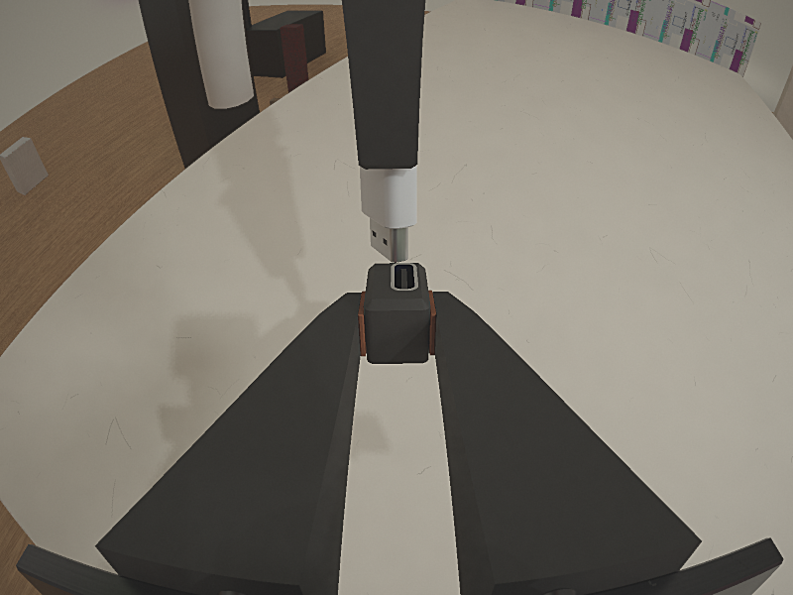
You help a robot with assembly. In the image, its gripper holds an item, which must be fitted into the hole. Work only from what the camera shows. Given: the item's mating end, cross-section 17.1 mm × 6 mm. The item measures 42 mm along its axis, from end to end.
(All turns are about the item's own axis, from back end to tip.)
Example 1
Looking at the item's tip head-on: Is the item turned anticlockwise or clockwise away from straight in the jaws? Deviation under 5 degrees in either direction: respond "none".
clockwise
